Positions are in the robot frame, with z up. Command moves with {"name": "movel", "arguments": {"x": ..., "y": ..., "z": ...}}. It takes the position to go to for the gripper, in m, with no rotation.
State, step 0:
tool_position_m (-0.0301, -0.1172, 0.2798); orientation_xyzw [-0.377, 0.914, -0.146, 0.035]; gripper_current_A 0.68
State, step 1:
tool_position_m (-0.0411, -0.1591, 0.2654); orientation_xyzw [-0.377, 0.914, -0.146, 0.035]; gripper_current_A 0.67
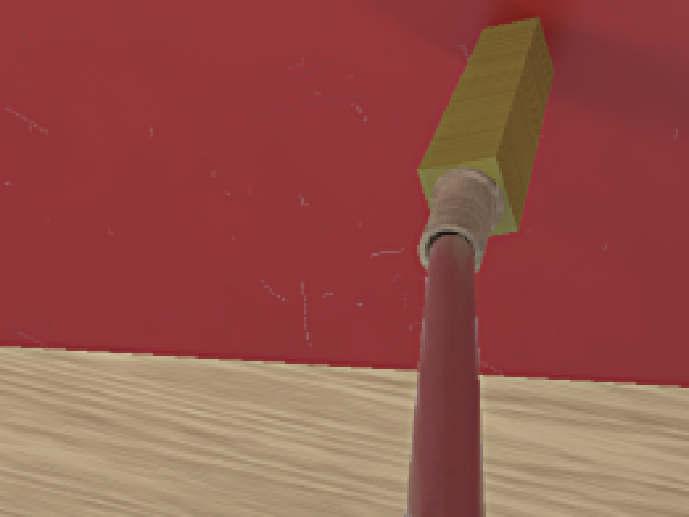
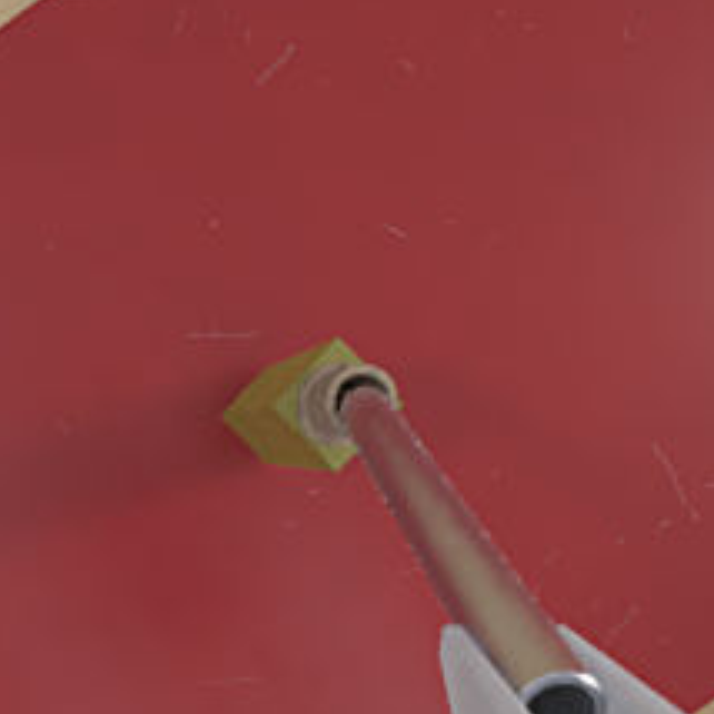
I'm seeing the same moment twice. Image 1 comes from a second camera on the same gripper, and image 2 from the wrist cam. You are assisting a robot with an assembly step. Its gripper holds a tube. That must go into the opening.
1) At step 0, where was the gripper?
(-0.0301, -0.1172, 0.2798)

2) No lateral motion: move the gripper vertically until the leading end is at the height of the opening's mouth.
{"name": "movel", "arguments": {"x": -0.0411, "y": -0.1591, "z": 0.2615}}
